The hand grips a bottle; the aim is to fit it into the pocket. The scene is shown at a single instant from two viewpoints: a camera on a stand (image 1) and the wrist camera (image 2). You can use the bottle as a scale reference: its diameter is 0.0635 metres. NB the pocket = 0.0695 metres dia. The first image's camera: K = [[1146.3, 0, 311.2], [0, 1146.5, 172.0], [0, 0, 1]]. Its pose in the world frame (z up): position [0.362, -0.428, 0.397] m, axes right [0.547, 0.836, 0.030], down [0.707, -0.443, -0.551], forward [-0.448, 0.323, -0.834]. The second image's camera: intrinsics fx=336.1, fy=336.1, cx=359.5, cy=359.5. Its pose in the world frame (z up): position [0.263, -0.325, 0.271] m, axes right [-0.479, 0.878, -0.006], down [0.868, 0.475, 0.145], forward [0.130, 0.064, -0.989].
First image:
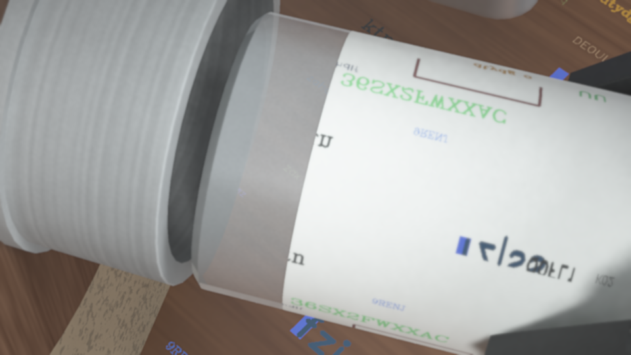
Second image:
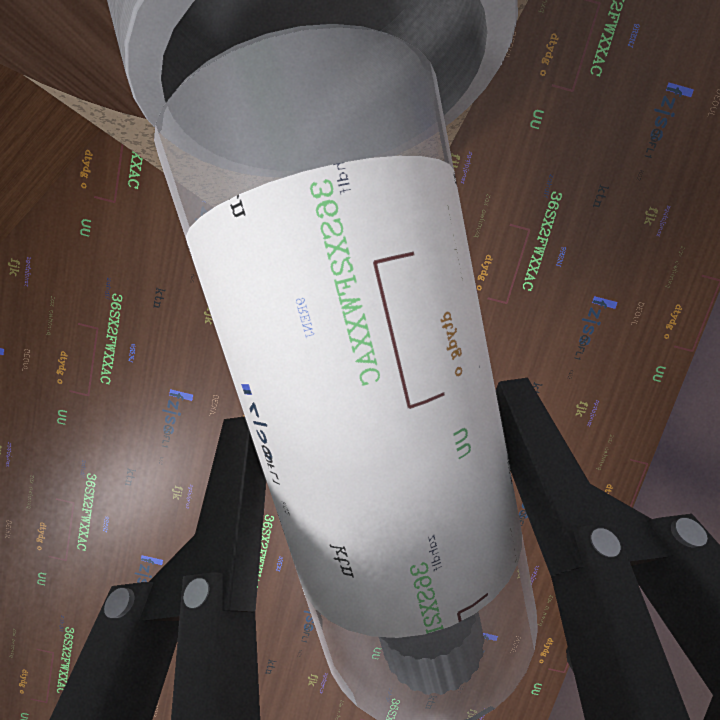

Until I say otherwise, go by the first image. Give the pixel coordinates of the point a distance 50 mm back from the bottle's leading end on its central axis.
(448, 202)
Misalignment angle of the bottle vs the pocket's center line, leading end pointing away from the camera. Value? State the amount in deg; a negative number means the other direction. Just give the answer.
-4
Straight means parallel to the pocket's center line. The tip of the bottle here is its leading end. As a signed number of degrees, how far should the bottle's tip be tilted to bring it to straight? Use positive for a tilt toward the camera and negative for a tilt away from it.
-4°
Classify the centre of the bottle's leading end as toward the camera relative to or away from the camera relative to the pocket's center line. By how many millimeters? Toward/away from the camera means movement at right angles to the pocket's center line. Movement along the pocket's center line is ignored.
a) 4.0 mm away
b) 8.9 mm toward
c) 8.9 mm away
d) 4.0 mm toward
d
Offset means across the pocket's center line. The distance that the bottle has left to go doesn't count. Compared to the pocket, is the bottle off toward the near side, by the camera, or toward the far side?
Toward the near side, 4.0 mm.
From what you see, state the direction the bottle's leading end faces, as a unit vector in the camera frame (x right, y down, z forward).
[-0.97, -0.24, 0.08]
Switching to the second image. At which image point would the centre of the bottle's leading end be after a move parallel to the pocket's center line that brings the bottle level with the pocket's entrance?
(296, 111)
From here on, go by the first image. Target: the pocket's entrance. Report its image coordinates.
(224, 116)
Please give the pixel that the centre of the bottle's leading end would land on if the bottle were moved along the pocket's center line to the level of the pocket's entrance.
(212, 144)
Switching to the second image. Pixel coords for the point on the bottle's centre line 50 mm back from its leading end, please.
(353, 334)
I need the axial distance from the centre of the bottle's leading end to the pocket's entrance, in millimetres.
4.3 mm
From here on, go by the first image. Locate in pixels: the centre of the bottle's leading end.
(230, 149)
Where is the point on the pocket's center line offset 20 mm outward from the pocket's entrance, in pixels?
(308, 139)
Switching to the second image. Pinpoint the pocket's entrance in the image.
(329, 103)
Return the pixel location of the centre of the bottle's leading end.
(300, 130)
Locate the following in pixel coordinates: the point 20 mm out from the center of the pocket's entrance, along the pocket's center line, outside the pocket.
(345, 192)
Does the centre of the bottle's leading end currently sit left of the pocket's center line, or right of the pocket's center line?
Left
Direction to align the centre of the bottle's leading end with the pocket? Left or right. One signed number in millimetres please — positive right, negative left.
7.8
